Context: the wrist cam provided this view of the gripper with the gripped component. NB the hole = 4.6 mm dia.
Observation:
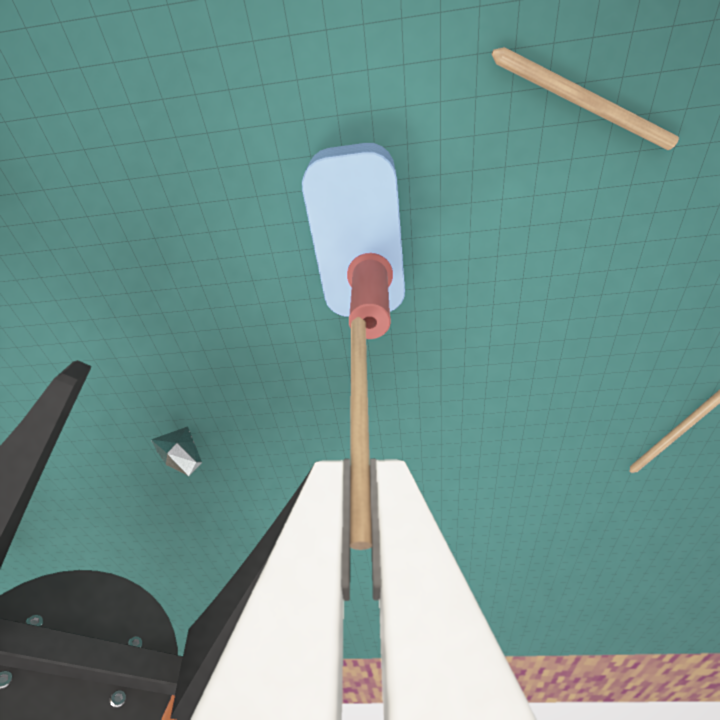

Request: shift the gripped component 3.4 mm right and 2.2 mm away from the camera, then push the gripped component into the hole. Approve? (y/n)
No. Swing the gripped component's back end 8° toward the camera, pivoting on its tip. Then make that move, and slide it straight in.
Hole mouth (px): x=369, y=322
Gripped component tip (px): x=358, y=318
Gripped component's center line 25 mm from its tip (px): x=359, y=382
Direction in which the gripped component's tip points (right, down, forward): [-0.01, -0.72, 0.69]
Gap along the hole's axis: 1.1 mm
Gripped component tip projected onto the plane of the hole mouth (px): x=358, y=316
